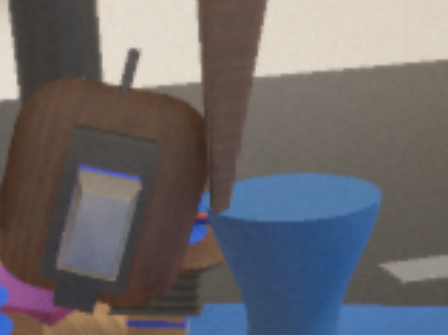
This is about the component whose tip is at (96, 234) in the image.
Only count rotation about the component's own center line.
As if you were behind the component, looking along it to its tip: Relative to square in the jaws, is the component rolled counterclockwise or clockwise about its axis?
Counterclockwise

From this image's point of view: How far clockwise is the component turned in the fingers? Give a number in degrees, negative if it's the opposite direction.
18

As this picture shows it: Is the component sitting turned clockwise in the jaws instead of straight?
Yes

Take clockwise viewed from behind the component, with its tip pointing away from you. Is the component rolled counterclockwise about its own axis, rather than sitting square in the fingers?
Yes
